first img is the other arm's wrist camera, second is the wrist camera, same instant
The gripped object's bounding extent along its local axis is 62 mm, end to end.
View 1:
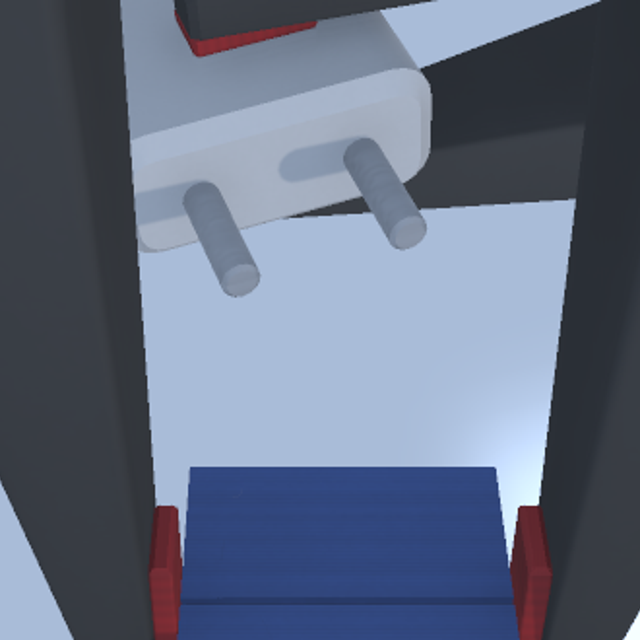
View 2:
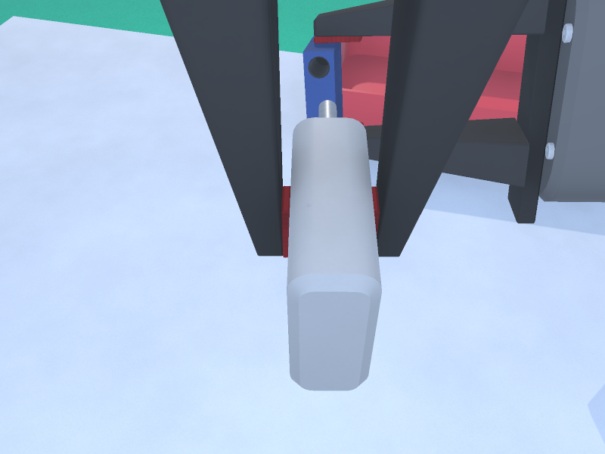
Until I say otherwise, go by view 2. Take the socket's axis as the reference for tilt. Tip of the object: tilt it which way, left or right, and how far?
12.1° to the right

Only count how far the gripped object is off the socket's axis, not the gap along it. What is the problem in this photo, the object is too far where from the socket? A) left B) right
B

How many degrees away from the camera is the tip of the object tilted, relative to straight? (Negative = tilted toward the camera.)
-15.9°

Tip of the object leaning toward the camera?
Yes

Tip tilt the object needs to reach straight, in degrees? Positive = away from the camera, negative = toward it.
+15.9°

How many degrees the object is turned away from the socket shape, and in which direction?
4.7° clockwise

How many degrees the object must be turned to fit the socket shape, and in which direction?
4.7° counterclockwise
